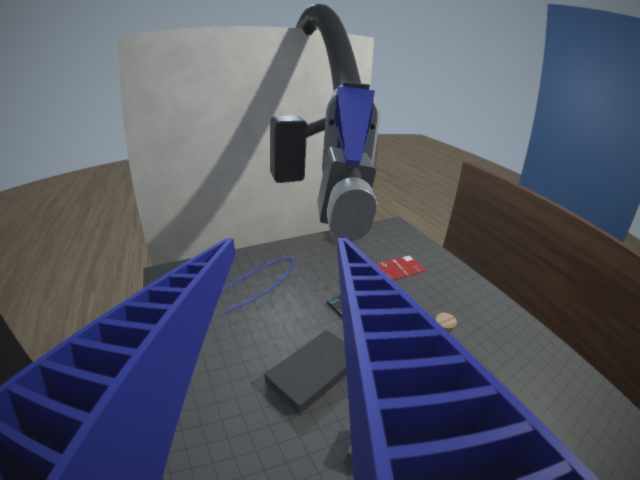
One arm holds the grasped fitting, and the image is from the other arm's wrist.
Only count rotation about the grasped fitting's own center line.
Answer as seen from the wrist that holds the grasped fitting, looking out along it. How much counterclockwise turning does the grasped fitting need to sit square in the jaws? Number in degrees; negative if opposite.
-7

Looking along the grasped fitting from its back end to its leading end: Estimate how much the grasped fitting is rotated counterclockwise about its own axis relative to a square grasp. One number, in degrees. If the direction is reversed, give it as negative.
7

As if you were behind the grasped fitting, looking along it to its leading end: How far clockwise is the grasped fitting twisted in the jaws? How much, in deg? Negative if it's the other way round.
-7
